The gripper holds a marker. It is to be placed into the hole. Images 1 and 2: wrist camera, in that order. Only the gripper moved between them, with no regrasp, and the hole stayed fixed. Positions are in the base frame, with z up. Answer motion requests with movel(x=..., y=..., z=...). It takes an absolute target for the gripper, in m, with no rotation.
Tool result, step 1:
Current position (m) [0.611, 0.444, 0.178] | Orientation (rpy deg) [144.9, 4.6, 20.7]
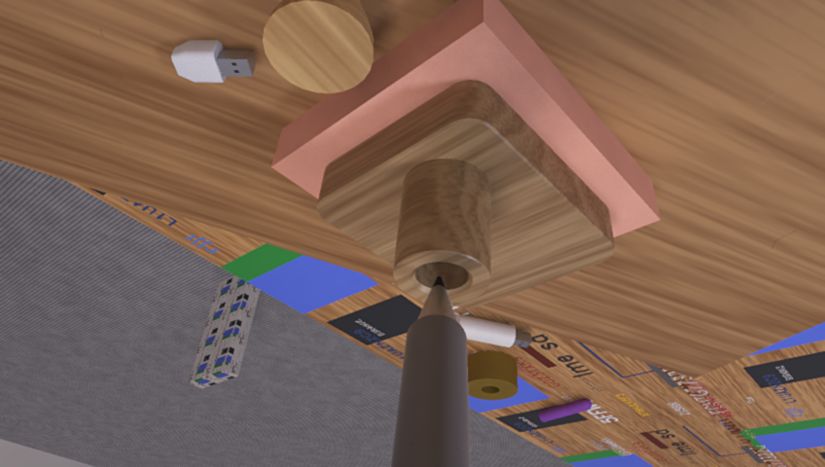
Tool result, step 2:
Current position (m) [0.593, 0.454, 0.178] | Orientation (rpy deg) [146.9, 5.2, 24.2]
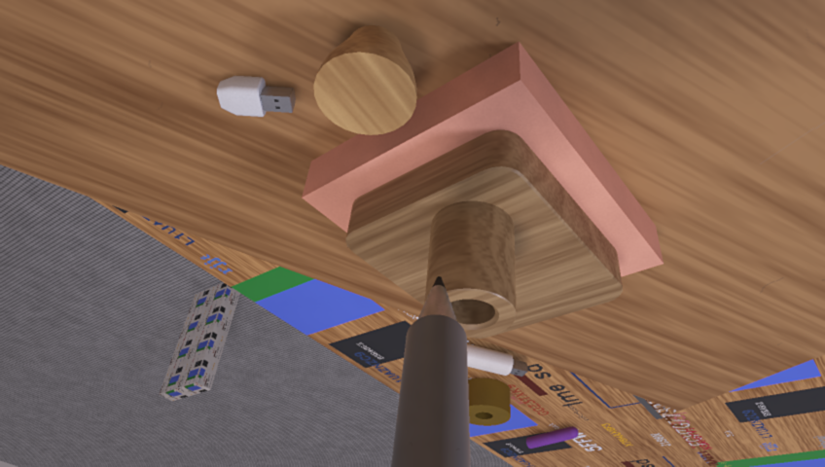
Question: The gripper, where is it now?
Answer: [0.593, 0.454, 0.178]
